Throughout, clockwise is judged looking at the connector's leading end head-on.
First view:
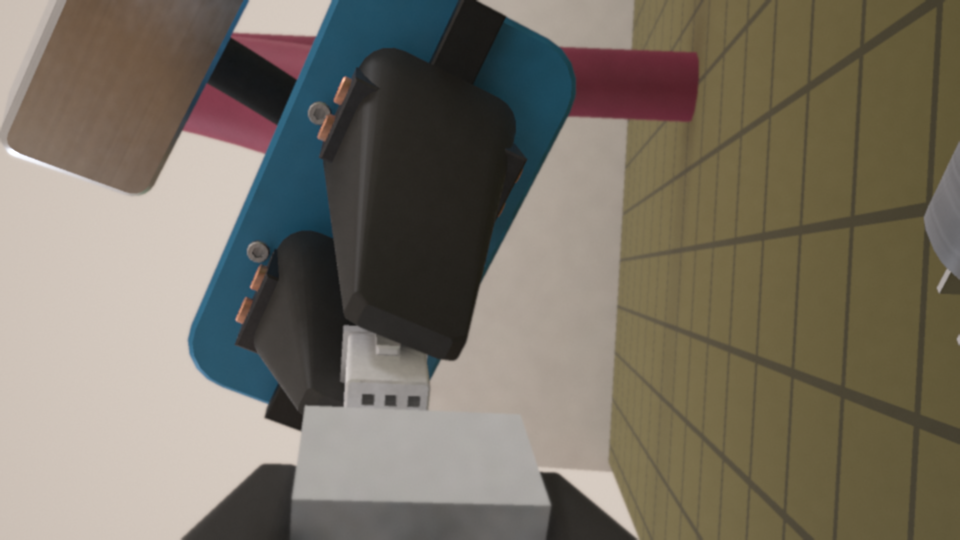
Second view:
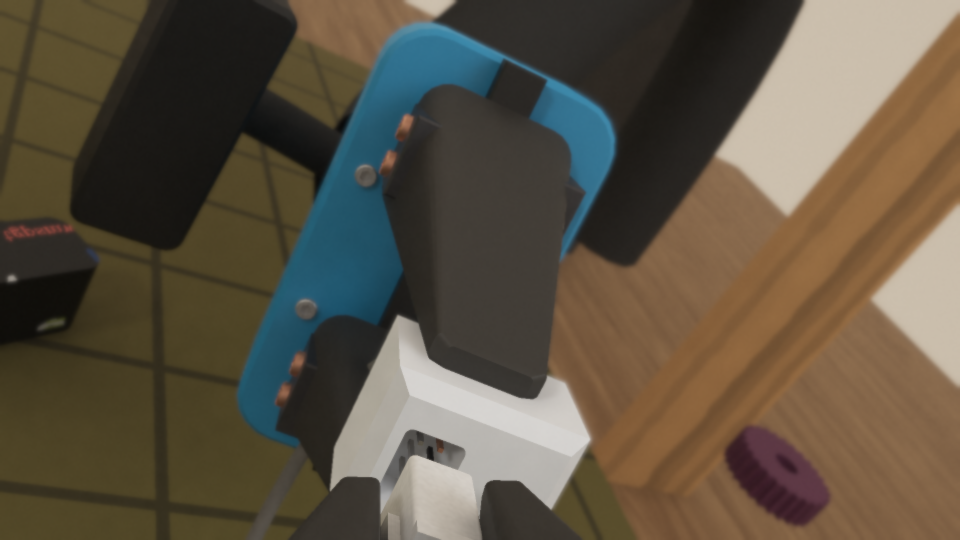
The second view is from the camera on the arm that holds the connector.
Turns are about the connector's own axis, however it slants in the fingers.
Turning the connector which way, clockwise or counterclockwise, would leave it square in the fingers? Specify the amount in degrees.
Clockwise, 20 degrees
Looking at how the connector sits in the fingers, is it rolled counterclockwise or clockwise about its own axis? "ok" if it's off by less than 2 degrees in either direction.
Counterclockwise
